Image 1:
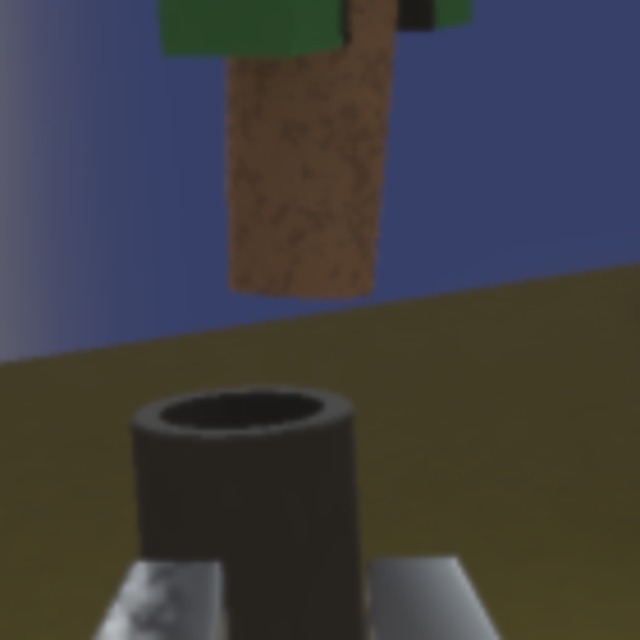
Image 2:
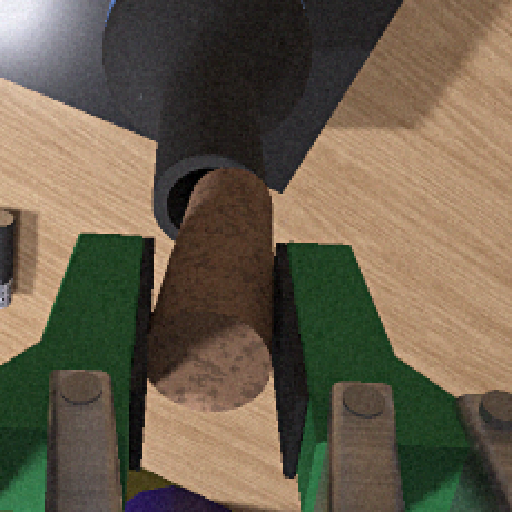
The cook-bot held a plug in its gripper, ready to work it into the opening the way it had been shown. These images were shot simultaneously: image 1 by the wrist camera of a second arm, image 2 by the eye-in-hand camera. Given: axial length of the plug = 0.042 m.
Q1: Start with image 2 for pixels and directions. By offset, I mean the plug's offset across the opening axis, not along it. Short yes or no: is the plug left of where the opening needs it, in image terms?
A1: No

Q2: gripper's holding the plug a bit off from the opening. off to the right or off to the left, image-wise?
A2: to the right

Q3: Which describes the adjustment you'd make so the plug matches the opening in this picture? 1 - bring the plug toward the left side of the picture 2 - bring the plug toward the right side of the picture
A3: 1

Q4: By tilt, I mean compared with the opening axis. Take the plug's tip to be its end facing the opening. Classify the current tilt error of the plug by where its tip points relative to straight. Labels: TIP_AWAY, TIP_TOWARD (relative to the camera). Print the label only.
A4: TIP_AWAY

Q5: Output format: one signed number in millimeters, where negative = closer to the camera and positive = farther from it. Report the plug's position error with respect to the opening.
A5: -8.7

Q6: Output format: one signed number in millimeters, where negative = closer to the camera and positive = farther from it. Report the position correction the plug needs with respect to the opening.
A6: 8.7

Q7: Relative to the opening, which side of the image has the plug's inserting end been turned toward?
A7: Right

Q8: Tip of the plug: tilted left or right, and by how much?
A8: Right by 6°
